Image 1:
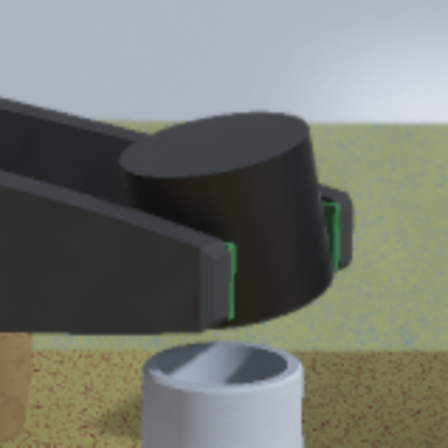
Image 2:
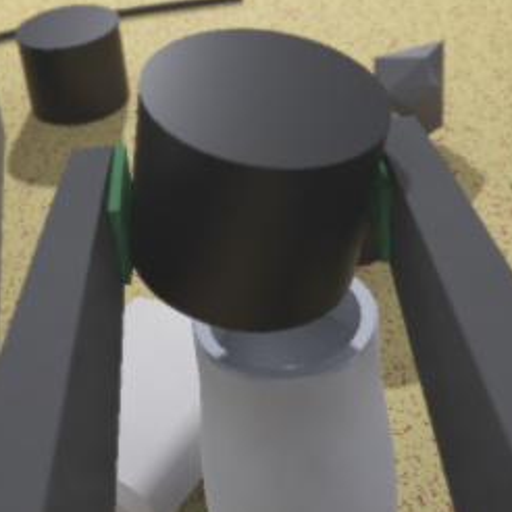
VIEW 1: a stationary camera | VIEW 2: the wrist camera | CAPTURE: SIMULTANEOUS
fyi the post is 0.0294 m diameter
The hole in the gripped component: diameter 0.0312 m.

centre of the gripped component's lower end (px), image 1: [241, 289]
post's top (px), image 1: [222, 363]
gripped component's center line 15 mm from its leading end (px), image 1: [227, 214]
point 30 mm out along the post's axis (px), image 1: [223, 204]
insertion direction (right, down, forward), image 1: [-0.01, 0.98, 0.19]
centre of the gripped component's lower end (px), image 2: [240, 248]
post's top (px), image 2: [283, 313]
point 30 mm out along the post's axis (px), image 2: [268, 151]
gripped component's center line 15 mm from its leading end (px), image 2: [252, 170]
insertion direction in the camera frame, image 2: [0.14, 0.89, 0.44]
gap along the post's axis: 12.9 mm
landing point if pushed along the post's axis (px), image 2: [247, 313]
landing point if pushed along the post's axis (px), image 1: [241, 356]

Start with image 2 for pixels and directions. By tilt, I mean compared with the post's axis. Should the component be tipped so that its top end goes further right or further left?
left

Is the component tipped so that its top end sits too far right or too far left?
right

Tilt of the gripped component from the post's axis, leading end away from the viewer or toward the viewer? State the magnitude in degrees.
5° away

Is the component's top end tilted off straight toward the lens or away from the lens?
Toward the lens, 5 degrees.

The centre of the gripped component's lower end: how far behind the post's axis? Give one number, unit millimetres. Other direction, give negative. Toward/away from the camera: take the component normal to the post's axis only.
+0.5

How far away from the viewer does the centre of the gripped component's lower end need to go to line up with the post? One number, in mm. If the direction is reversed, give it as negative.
-0.5

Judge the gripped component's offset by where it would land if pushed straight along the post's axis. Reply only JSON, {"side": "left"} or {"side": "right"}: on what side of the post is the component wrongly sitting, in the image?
{"side": "left"}

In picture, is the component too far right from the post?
No

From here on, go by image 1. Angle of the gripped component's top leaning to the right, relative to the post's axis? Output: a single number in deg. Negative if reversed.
-10
